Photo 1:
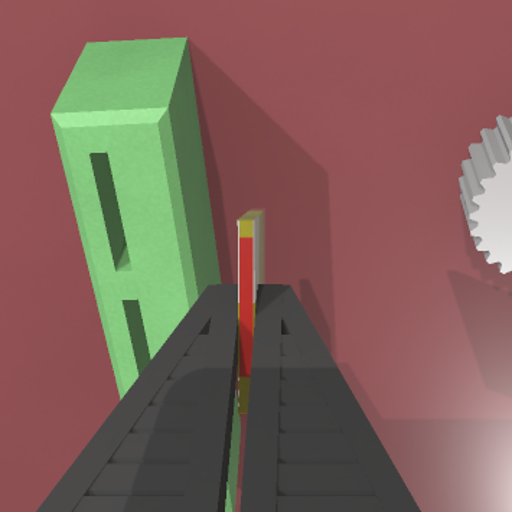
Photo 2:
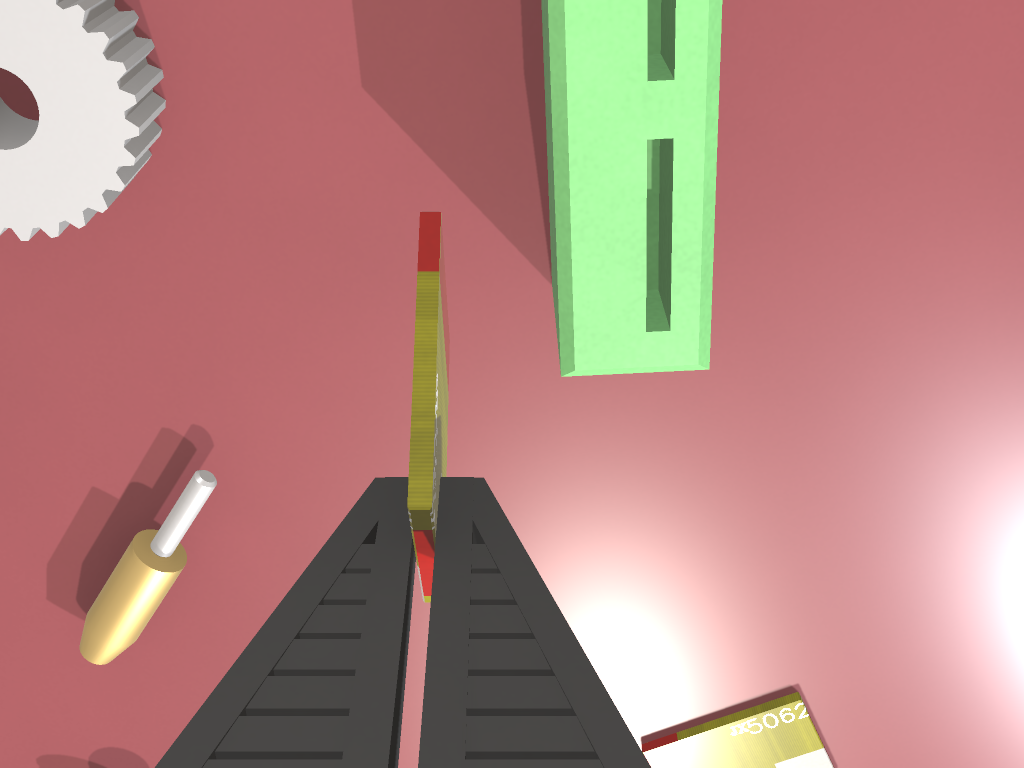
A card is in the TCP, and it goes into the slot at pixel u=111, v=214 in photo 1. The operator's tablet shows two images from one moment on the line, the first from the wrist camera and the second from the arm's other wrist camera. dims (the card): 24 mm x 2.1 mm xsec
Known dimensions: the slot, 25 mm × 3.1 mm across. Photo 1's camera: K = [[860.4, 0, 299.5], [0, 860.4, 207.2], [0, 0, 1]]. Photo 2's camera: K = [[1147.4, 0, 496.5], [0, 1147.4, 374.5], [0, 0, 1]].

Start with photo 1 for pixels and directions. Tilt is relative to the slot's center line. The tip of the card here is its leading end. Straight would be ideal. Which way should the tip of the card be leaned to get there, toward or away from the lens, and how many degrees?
Toward the lens, 31°
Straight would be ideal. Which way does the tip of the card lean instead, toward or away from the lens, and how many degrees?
Away from the lens, 31°
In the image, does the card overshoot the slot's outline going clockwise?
Yes.
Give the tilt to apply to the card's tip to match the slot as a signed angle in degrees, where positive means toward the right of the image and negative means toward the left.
-7°
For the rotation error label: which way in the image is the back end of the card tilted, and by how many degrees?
Left, 7°
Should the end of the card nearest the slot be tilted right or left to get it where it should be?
left
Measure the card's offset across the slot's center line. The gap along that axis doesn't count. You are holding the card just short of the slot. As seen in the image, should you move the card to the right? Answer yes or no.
No
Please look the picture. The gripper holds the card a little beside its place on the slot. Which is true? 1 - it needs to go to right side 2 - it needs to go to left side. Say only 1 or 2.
2
